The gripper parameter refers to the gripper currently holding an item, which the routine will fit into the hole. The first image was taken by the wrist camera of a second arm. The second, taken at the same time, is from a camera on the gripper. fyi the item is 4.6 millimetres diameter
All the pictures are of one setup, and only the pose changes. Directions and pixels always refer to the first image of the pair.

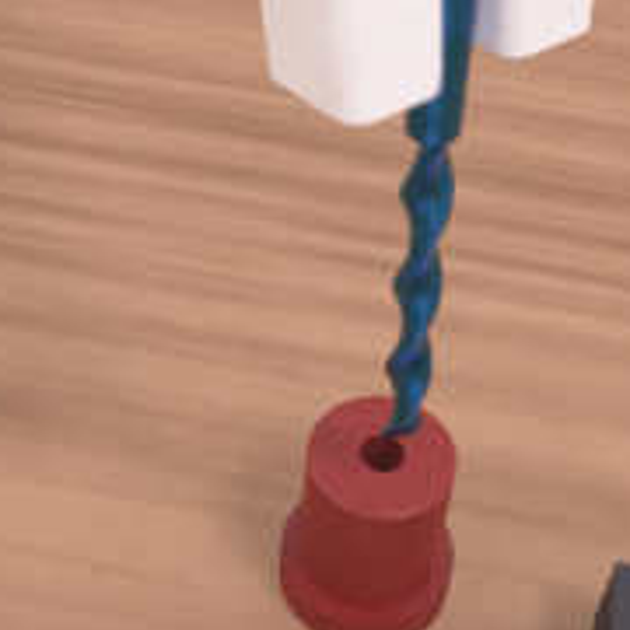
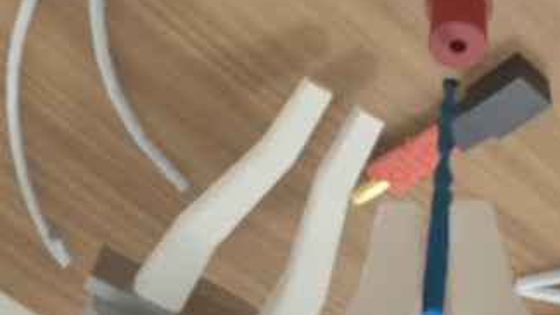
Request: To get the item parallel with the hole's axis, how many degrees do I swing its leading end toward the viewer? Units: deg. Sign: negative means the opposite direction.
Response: 0.4
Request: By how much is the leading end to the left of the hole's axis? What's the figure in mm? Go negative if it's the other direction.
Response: -1.6
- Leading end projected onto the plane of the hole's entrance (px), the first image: (392, 485)

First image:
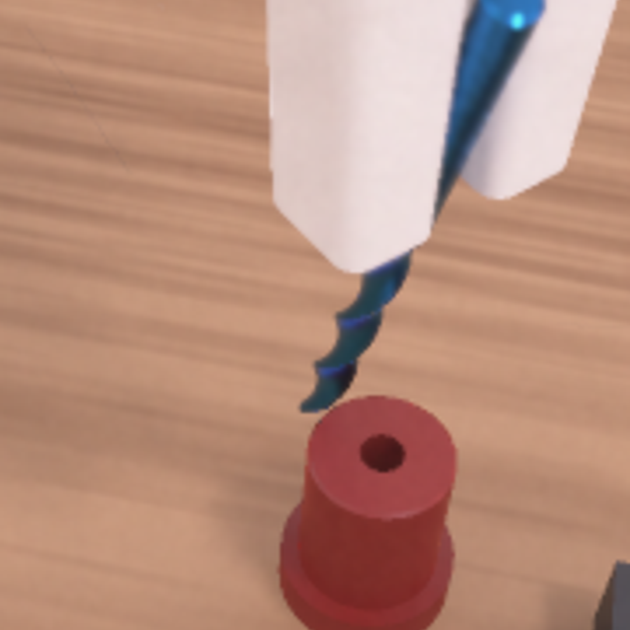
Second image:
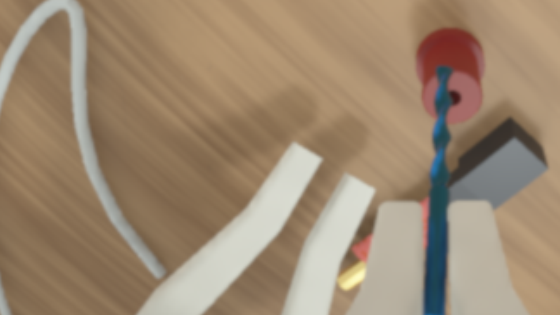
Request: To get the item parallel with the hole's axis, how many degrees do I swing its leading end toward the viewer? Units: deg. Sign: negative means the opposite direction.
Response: 13.9
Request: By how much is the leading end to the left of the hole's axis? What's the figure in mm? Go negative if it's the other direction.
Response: 7.5
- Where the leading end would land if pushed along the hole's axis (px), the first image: (317, 405)

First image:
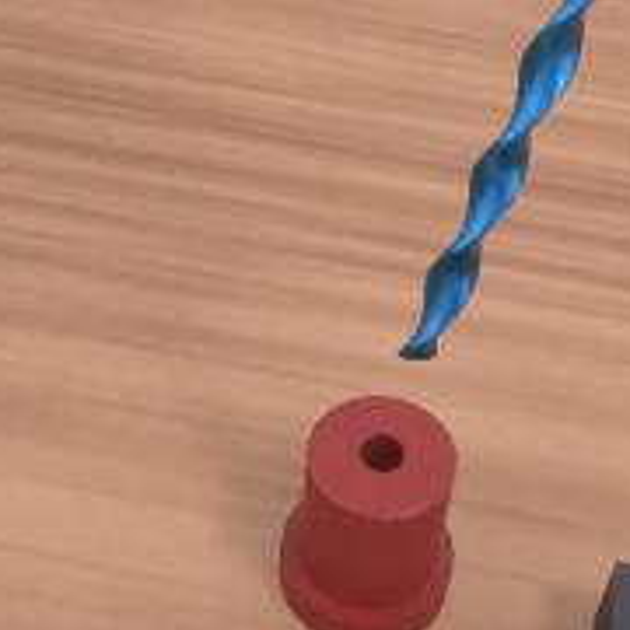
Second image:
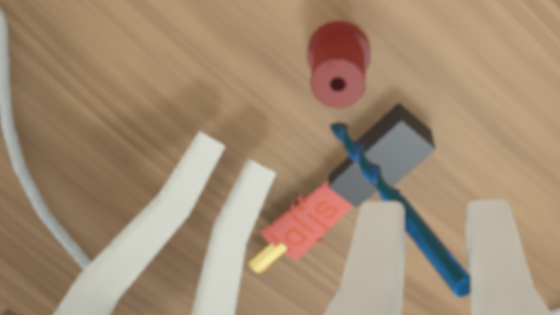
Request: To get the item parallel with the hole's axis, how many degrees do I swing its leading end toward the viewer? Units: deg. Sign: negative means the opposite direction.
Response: -15.3
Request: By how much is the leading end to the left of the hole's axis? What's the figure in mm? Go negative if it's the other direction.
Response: -1.8
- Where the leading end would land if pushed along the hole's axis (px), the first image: (397, 470)

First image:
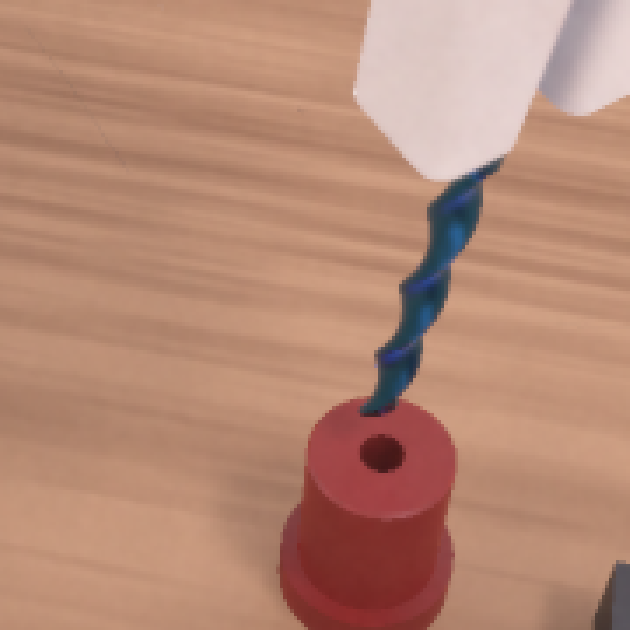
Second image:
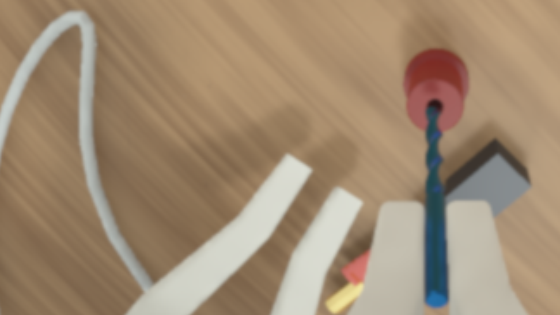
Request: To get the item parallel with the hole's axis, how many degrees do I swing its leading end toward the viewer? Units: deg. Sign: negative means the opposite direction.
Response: 5.0
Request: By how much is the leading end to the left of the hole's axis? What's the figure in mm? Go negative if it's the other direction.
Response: 1.1
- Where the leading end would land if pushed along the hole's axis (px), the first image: (373, 444)

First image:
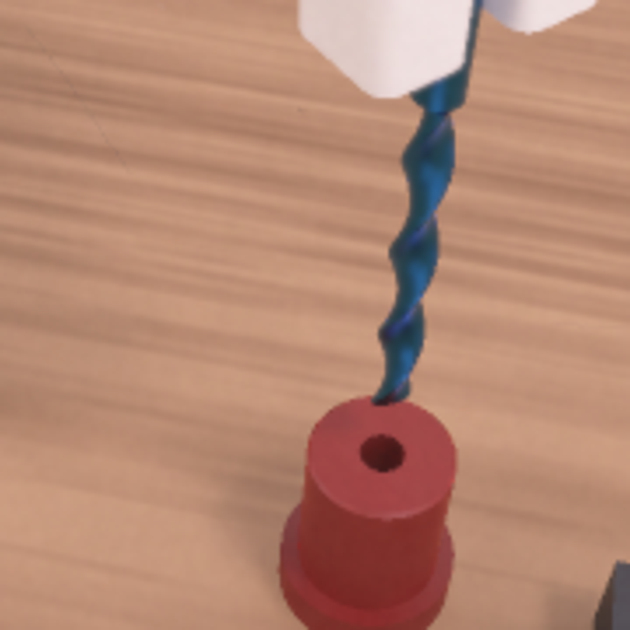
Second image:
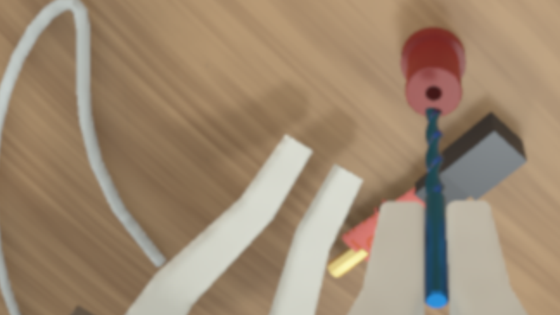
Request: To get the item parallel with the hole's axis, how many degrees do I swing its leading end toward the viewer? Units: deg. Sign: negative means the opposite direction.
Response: 0.0
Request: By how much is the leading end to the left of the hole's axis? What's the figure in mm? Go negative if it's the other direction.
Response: 0.0
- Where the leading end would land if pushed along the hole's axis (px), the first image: (382, 453)

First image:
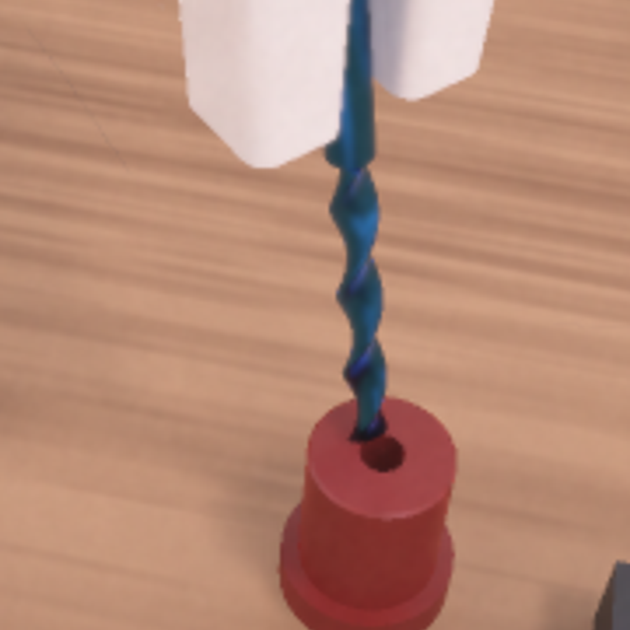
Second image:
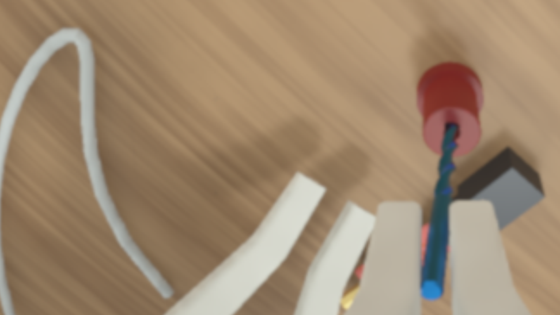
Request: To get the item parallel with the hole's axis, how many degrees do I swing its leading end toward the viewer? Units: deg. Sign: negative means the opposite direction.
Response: -0.4
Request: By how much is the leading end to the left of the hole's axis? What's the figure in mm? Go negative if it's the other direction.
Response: 1.8
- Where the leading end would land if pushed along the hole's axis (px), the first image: (368, 435)
